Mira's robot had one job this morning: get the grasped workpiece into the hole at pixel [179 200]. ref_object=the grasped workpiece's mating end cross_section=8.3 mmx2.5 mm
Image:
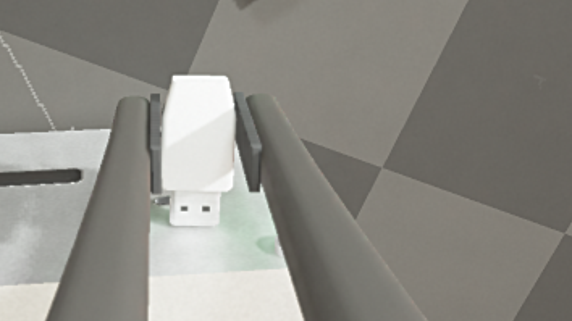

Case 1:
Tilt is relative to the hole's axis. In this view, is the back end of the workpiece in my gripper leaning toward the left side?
No
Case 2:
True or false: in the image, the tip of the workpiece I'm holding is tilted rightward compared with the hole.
False
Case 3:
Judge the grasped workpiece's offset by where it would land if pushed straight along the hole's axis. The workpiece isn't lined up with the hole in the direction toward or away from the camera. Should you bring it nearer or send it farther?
Farther
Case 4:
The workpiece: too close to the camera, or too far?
Too close
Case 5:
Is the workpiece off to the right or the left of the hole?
It's off to the right.
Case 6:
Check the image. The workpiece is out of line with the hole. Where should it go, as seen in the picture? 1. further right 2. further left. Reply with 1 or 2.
2
